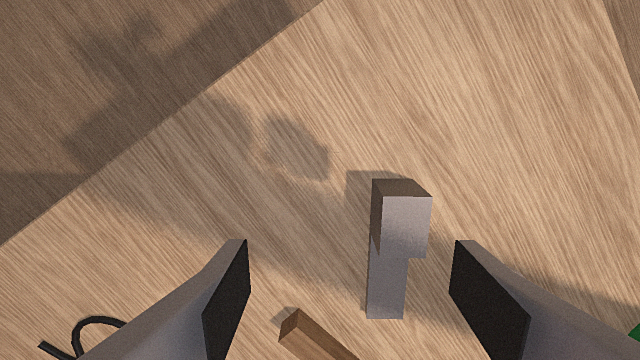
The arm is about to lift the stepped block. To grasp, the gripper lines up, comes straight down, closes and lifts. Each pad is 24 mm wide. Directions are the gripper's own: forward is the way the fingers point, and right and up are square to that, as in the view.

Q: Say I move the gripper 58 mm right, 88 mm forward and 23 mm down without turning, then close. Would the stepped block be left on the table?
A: No

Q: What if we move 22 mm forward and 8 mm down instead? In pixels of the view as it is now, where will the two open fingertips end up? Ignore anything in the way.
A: (262, 255) and (429, 256)

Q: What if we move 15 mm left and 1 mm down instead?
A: (213, 268) and (413, 269)

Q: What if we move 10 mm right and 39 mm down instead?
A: (278, 344) and (464, 346)

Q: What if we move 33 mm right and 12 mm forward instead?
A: (331, 250) and (516, 251)

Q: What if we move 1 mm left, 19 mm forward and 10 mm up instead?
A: (256, 223) and (433, 223)

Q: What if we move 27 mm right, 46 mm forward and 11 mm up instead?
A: (318, 201) and (467, 201)

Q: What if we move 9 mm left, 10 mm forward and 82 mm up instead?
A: (214, 46) and (441, 45)
